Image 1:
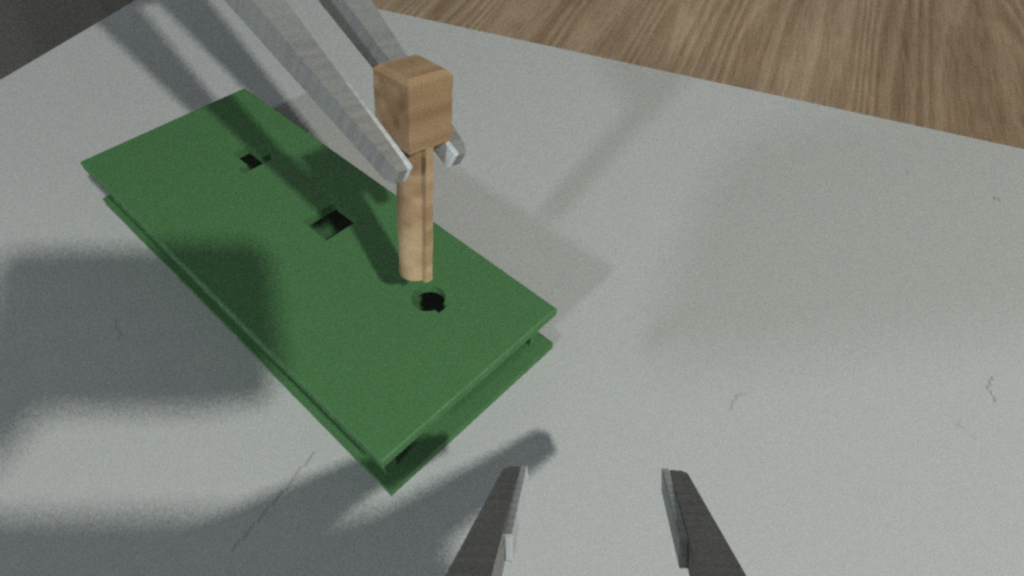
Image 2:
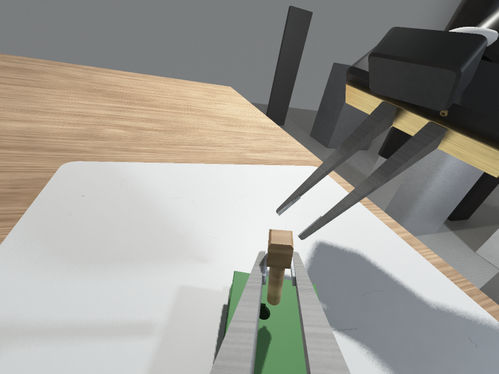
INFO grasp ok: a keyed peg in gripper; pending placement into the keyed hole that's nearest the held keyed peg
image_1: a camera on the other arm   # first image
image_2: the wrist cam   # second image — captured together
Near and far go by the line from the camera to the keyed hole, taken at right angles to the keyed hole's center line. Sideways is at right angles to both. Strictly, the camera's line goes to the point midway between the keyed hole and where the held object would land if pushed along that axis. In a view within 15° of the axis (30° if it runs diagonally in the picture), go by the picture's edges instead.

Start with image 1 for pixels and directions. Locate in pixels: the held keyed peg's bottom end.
[415, 270]
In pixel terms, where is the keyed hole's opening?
[428, 297]
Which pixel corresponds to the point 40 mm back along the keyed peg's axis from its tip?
[413, 101]
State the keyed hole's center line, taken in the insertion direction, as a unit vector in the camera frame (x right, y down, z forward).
[-0.02, 0.65, 0.76]
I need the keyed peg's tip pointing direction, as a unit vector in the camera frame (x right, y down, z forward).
[-0.09, 0.76, 0.64]
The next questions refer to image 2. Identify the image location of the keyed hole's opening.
[263, 312]
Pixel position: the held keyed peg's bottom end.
[273, 298]
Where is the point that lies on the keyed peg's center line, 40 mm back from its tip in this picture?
[279, 247]
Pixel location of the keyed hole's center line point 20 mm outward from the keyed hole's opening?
[271, 290]
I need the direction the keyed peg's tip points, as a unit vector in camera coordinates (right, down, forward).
[-0.01, 0.83, 0.56]
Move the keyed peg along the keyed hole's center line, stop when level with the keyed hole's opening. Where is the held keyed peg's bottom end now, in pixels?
[268, 312]
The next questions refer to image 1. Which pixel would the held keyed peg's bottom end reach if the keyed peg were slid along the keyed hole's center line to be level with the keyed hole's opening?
[420, 306]
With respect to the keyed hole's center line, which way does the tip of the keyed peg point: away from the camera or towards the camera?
towards
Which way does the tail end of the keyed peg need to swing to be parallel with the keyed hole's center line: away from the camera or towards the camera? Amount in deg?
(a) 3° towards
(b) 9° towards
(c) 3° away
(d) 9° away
b
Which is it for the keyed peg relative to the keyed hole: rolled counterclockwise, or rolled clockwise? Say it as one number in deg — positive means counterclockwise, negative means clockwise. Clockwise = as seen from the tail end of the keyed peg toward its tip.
-2
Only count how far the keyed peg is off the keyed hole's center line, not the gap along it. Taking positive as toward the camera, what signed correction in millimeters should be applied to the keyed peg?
-2 mm
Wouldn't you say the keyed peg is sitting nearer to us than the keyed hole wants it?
Yes
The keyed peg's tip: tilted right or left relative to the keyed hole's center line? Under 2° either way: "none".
left
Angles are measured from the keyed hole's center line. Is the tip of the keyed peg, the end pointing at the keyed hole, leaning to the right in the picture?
No
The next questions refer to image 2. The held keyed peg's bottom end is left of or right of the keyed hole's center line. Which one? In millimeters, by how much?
right, 3 mm
